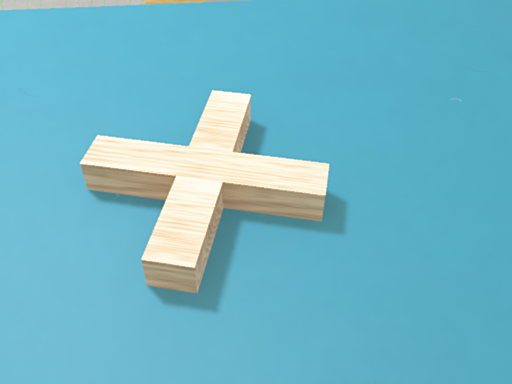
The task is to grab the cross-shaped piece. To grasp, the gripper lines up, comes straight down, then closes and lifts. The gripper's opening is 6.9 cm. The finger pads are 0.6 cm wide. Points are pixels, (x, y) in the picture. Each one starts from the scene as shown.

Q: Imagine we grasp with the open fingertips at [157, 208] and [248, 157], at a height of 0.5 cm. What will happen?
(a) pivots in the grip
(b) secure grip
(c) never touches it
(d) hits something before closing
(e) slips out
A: b

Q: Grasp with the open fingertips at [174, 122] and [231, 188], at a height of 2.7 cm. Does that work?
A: No.

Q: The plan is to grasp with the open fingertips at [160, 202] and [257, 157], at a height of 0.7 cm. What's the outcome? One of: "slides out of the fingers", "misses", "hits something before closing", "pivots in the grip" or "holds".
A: holds
